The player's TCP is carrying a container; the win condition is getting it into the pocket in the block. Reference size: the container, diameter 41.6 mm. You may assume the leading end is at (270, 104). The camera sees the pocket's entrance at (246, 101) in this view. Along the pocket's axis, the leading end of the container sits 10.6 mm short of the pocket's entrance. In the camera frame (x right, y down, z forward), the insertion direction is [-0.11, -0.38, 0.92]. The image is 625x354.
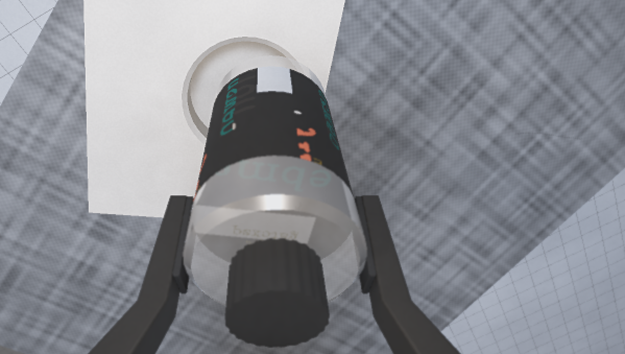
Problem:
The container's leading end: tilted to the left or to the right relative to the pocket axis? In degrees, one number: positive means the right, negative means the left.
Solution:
7

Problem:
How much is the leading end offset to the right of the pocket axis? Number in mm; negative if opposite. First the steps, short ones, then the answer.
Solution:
Leading end at (270, 104), pocket at (246, 101)
Gap along the axis ≈ 10.6 mm
Pushed straight in, it lands at (268, 96)
Its miss has a component of 21.8 px to the right
Scale that way ≈ 2.48 px/mm
Offset = 21.8 / 2.48 = 8.8 mm
Final answer: 8.8

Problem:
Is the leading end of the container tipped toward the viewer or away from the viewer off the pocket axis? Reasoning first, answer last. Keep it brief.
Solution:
If it were straight, the container would be seen about 19° from end-on
It's seen about 30° from end-on
Its rear end leans 30 - 19 = 11° away from the viewer, so its leading end points toward the viewer
Final answer: Toward

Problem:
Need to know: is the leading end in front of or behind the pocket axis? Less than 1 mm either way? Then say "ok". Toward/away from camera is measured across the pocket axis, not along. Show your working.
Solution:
Leading end at (270, 104), pocket at (246, 101)
Gap along the axis ≈ 10.6 mm
Pushed straight in, it lands at (268, 96)
Its miss has a component of 0.5 px toward the viewer
Scale that way ≈ 2.37 px/mm
Offset = 0.5 / 2.37 = 0.2 mm
Final answer: ok

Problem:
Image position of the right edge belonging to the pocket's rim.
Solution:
(304, 89)

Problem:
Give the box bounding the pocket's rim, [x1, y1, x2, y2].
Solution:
[187, 42, 304, 154]

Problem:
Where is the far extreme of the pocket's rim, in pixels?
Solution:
(258, 153)

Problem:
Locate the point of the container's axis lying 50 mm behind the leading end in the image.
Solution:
(273, 198)

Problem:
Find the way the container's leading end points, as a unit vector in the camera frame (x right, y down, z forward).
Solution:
[-0.02, -0.57, 0.82]

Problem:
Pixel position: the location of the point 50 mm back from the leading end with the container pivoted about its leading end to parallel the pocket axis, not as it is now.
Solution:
(289, 166)

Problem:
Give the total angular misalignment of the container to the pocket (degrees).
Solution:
13°
